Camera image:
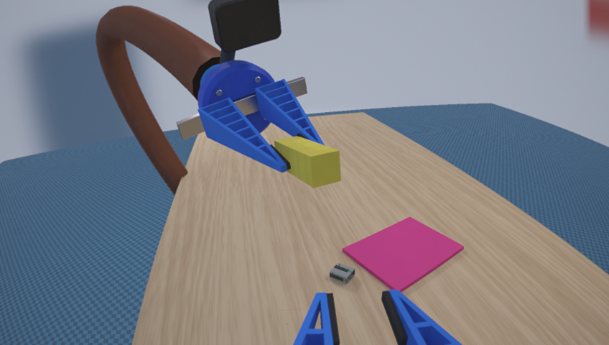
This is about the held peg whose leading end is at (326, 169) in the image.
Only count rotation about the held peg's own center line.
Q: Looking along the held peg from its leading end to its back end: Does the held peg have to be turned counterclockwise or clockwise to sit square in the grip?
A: Counterclockwise
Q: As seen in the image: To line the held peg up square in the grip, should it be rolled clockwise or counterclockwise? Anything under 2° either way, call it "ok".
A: Counterclockwise
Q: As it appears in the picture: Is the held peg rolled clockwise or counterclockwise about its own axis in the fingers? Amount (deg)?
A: 11° clockwise
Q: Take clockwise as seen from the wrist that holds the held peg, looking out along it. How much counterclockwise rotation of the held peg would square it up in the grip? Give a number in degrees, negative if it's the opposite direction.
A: -11
